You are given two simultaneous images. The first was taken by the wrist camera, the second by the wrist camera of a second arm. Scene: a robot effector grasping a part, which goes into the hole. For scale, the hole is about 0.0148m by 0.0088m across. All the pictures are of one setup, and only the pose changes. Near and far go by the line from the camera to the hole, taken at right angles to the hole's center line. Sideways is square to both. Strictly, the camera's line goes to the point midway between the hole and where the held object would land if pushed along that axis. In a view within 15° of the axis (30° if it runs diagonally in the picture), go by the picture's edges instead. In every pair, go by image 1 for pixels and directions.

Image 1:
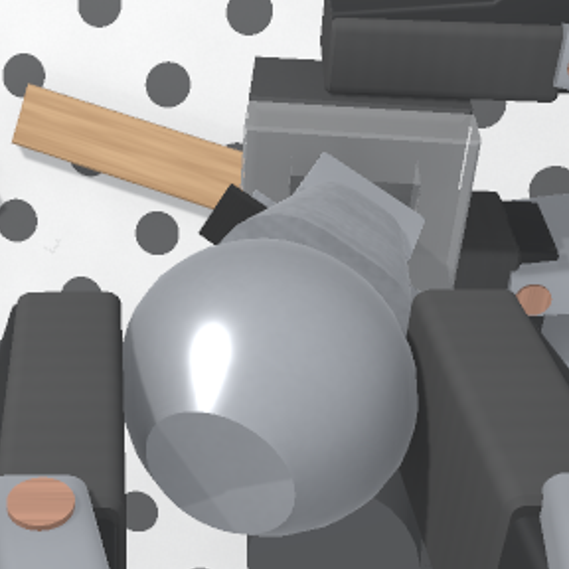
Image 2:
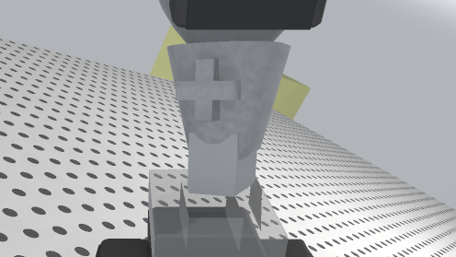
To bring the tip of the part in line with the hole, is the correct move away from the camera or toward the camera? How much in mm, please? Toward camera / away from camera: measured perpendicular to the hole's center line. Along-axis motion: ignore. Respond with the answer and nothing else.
away, 1.9 mm
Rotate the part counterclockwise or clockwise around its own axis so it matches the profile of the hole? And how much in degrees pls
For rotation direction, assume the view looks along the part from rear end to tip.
counterclockwise, 26 degrees
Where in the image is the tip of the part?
[356, 207]
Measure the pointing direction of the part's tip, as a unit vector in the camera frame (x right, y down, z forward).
[0.41, -0.49, 0.77]

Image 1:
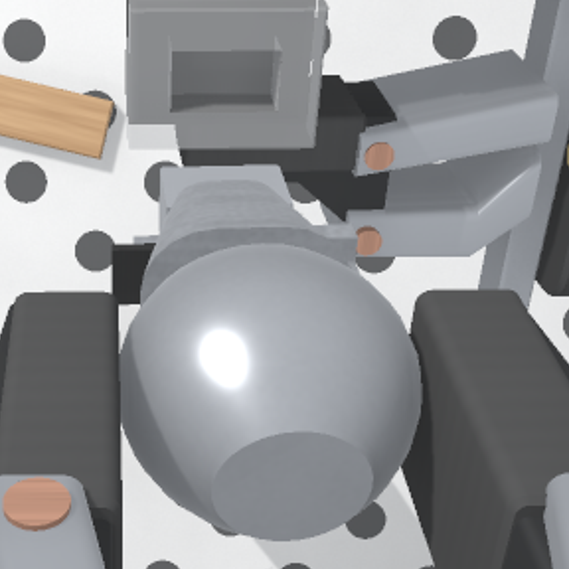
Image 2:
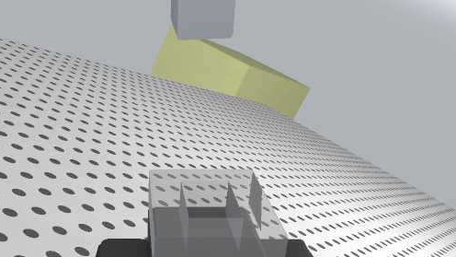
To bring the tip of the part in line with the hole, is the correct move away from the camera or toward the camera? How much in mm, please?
toward, 2.5 mm
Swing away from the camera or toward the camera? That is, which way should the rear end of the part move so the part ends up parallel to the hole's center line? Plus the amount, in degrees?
toward, 2 degrees
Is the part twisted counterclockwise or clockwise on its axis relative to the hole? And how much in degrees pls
0 degrees
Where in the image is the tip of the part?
[217, 194]
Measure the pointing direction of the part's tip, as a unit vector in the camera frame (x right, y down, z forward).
[-0.04, -0.55, 0.84]

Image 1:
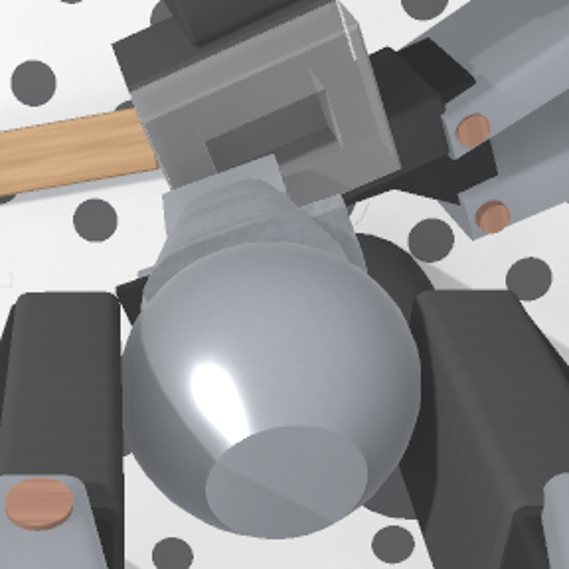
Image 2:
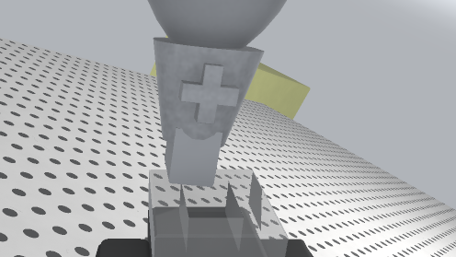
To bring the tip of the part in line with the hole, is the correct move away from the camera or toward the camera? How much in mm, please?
toward, 2.8 mm
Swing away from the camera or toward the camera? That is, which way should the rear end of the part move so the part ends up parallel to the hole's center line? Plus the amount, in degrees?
away, 6 degrees
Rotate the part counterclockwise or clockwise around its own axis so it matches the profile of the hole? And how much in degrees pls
counterclockwise, 1 degree
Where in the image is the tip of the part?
[228, 199]
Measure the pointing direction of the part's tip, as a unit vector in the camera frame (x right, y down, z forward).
[0.00, -0.53, 0.85]

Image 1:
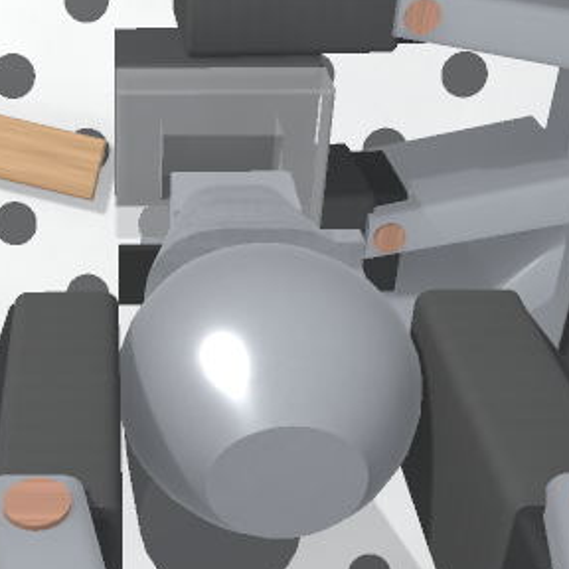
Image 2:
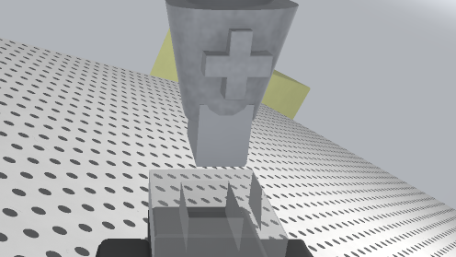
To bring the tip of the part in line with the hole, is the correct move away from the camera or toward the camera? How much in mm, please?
0.0 mm
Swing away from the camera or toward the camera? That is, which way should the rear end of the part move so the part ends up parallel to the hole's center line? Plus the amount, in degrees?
0 degrees
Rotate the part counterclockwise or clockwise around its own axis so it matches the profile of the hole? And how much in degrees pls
0 degrees
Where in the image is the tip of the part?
[228, 199]
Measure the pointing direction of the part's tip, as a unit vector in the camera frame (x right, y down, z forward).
[0.00, -0.53, 0.85]

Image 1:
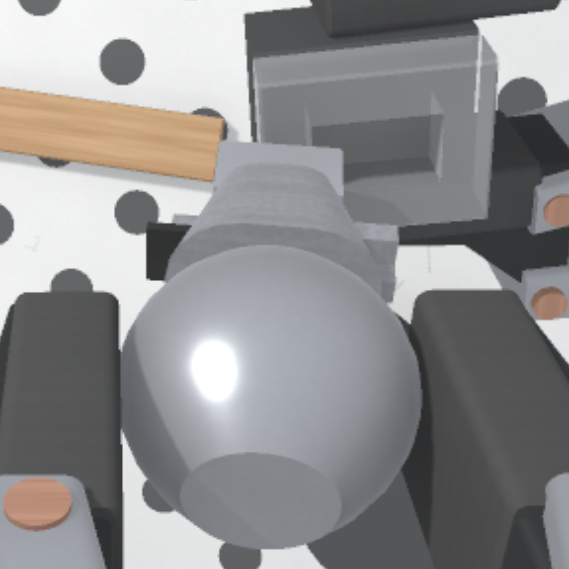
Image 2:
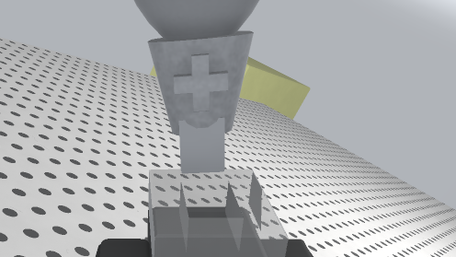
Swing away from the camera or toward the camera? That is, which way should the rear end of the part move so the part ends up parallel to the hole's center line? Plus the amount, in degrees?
toward, 3 degrees
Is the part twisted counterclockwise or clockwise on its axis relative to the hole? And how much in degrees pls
clockwise, 7 degrees
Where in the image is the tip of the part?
[277, 171]
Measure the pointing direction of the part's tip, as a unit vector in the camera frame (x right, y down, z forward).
[0.15, -0.62, 0.77]

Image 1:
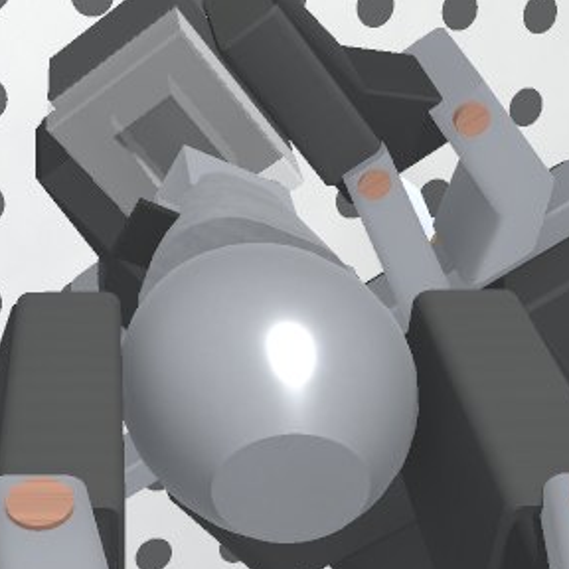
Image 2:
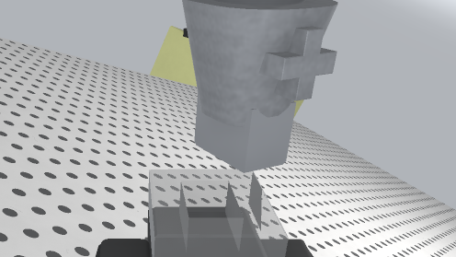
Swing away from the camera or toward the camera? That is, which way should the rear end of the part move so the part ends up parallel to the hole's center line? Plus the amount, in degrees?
0 degrees
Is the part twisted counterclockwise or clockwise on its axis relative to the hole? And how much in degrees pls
counterclockwise, 26 degrees
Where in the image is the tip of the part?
[219, 191]
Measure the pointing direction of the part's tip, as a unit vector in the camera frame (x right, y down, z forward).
[-0.03, -0.56, 0.83]
